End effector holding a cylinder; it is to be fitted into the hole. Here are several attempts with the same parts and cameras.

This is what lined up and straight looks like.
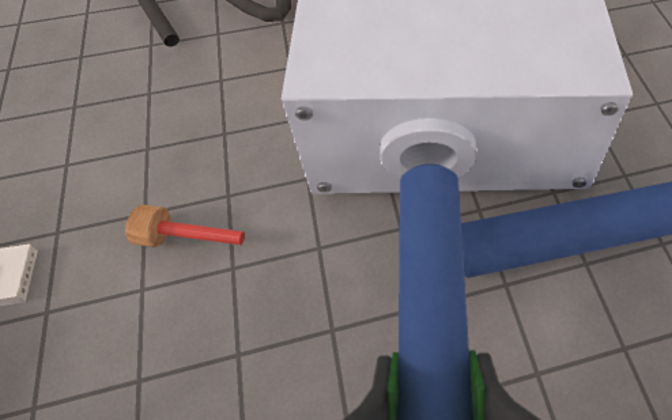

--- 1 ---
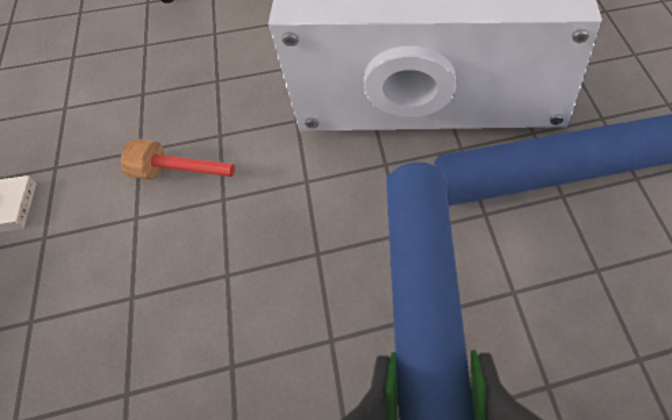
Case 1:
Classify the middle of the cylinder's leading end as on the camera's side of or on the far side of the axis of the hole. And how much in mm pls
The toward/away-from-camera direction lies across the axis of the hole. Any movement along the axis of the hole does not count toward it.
5.3 mm to the far side

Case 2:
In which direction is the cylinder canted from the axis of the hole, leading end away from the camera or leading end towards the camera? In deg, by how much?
2° towards
